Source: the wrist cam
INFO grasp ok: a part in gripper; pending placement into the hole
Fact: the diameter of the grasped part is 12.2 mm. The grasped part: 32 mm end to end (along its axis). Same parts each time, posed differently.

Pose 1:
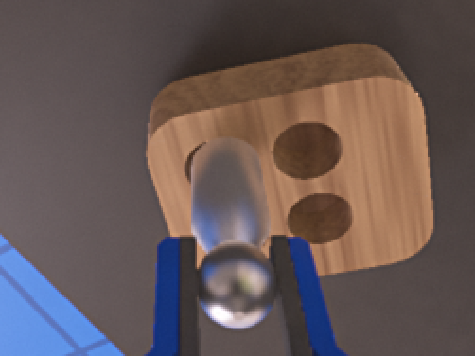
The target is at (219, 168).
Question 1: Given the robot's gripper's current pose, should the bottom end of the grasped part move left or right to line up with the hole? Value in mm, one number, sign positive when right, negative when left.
-1.2
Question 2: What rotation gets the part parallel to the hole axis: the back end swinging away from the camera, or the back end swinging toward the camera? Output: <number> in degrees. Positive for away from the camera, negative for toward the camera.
2.4
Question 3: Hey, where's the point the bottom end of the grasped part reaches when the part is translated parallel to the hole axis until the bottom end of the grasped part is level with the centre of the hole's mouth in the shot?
(224, 155)

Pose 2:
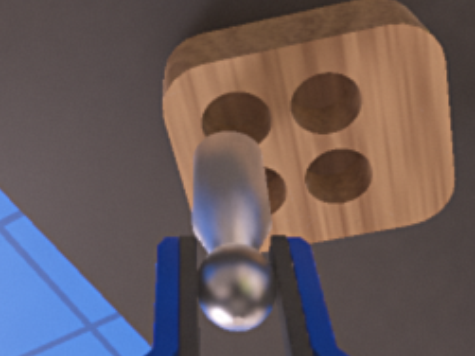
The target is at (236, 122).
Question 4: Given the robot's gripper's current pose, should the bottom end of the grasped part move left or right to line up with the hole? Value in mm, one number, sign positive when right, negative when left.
2.4
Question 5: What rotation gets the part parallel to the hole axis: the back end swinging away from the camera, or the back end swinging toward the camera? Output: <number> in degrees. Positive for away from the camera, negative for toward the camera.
-3.1
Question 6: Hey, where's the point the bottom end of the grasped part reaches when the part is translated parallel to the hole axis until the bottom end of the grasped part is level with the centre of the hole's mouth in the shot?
(226, 143)

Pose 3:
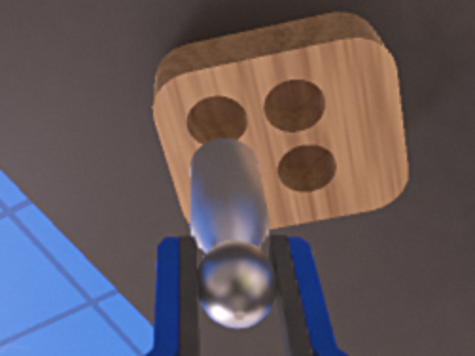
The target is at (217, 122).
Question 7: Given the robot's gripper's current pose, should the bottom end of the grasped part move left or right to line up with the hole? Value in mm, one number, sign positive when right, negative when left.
-0.5
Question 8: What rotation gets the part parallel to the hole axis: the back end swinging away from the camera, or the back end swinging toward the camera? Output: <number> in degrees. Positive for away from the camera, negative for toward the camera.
2.9
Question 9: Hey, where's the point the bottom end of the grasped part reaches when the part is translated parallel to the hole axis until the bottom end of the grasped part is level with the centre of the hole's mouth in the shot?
(218, 109)

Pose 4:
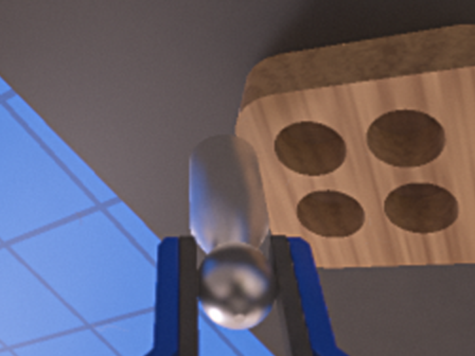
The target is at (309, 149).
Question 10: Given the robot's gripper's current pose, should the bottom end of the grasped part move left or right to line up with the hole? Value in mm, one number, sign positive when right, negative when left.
14.7
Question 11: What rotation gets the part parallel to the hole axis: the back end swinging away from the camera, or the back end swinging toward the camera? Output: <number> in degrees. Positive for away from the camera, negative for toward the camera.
7.1
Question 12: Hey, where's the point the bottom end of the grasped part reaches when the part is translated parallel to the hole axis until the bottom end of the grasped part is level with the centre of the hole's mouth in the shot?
(228, 141)

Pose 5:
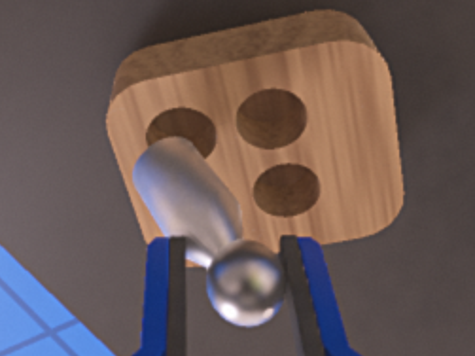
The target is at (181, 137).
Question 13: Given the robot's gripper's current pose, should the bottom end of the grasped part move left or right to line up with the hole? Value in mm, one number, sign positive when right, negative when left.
3.0
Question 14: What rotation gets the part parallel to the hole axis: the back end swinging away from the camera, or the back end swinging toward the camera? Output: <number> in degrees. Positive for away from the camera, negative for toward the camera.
-1.5
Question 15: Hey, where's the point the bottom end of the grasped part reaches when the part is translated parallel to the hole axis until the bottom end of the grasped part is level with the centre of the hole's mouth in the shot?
(164, 149)

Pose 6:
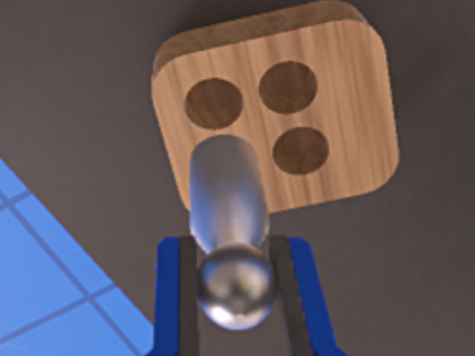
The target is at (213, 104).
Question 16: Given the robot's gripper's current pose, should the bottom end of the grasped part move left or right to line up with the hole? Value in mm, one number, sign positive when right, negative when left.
-0.3
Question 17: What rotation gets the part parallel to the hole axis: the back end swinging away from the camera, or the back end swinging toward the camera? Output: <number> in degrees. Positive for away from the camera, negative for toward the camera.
-3.0
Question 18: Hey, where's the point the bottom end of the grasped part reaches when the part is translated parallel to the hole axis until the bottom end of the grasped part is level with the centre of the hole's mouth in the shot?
(214, 96)
